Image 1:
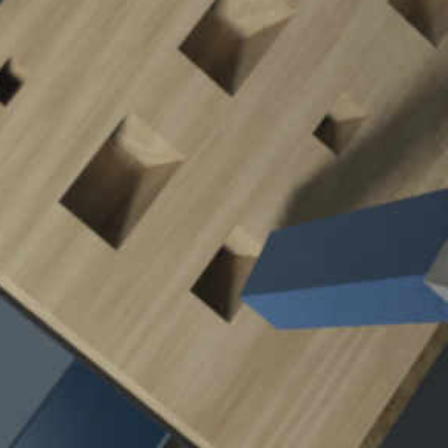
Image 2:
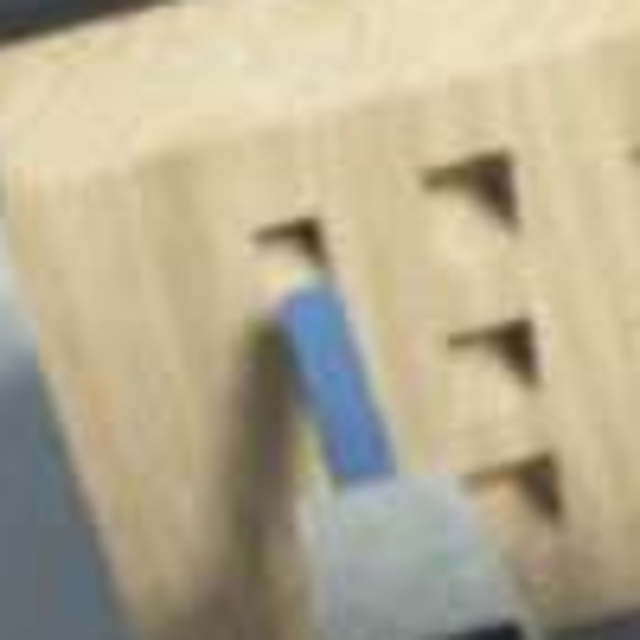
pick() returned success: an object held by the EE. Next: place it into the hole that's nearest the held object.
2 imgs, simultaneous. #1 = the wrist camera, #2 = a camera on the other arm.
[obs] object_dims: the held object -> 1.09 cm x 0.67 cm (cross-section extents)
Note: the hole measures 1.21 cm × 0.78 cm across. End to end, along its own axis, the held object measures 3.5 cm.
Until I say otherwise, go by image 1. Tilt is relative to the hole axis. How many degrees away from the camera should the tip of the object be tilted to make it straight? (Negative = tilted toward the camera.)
6°

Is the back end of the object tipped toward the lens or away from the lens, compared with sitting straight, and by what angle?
Away from the lens, 6°

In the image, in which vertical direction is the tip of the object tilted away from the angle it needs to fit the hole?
Down
